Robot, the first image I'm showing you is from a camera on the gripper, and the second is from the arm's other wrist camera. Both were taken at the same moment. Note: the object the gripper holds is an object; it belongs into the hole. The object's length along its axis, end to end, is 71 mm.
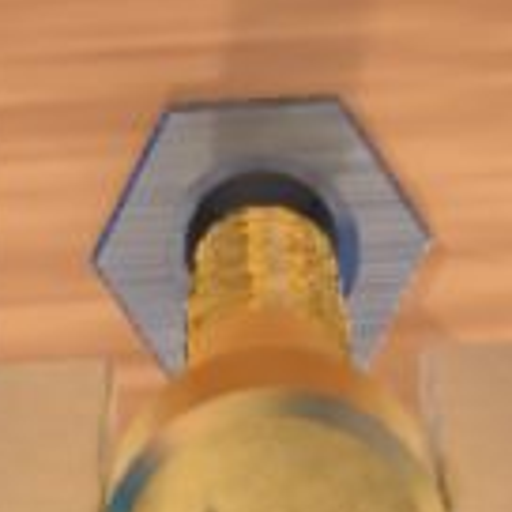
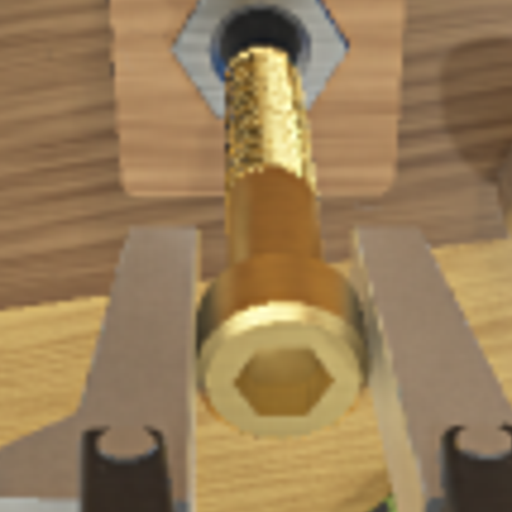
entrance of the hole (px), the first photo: x=261, y=251
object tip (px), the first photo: x=263, y=277
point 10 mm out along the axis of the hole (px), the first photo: x=263, y=277
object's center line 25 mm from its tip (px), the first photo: x=266, y=354
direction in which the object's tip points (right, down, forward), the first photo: [-0.04, -0.01, 1.00]
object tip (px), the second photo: x=262, y=81
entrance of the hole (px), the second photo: x=260, y=50
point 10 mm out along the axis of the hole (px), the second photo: x=262, y=78
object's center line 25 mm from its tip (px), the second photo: x=268, y=162
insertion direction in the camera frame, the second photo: [0.00, -0.56, 0.83]
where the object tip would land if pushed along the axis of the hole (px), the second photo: x=260, y=51
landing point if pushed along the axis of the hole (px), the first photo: x=262, y=249
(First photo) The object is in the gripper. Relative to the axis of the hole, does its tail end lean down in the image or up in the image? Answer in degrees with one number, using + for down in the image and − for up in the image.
0
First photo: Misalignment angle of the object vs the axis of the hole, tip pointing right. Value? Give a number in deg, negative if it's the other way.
0
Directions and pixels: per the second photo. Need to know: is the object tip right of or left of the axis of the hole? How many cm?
0.0 cm
